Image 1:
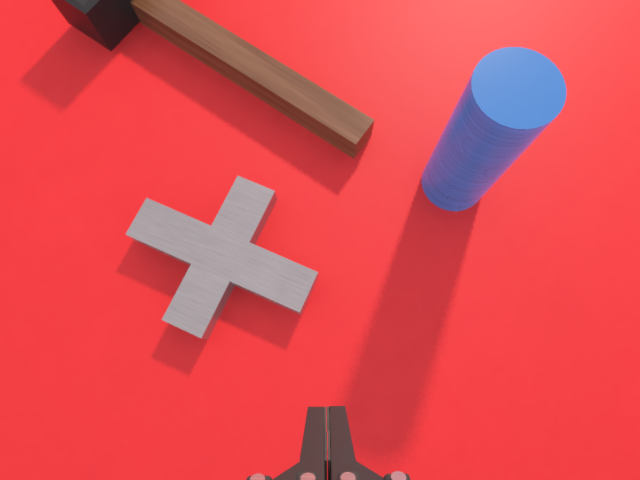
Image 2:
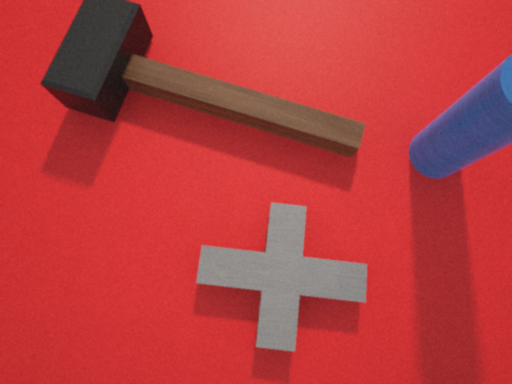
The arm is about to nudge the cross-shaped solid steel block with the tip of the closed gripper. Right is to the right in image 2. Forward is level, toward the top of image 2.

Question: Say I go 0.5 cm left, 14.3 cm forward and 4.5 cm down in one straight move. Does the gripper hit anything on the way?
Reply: No.
